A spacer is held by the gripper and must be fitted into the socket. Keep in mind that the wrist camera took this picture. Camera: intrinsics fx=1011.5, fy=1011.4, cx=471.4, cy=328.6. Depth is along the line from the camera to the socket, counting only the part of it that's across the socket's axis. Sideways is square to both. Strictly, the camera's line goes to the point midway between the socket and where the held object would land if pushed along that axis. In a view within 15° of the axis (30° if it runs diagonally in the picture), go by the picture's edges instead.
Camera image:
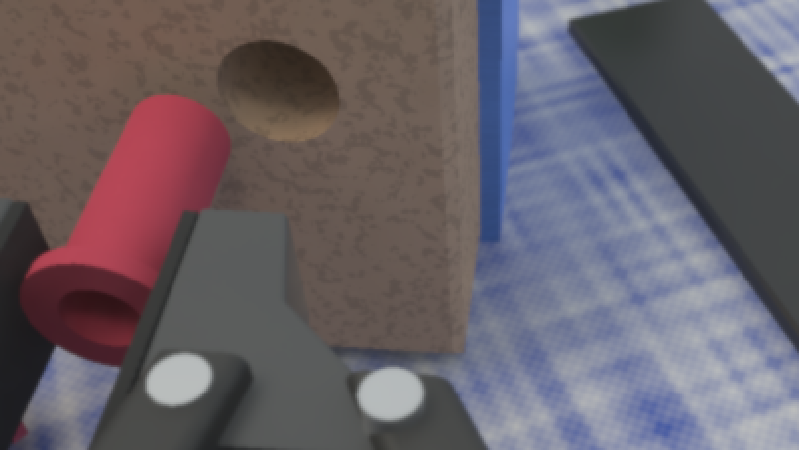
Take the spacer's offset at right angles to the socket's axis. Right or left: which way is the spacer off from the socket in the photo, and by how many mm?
Left, 7 mm
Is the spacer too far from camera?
Yes
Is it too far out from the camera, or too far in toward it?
Too far out from the camera, 7 mm.
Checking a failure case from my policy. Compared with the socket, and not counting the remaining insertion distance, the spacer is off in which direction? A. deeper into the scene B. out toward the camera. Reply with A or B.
A
